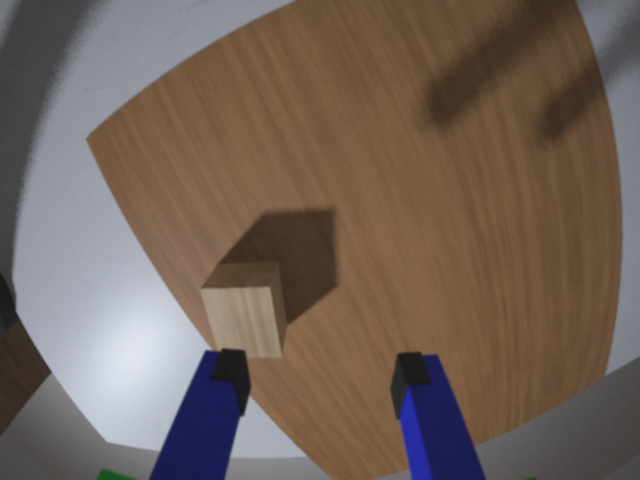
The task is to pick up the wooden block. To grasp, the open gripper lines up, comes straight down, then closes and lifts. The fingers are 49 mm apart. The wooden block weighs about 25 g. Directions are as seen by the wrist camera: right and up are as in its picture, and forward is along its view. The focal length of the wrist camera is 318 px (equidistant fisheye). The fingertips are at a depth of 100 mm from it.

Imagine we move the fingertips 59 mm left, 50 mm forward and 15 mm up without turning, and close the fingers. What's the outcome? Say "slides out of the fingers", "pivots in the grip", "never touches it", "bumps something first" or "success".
bumps something first

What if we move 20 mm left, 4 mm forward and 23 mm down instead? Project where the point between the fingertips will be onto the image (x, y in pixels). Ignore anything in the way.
[267, 421]

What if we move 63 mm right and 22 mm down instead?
[482, 411]
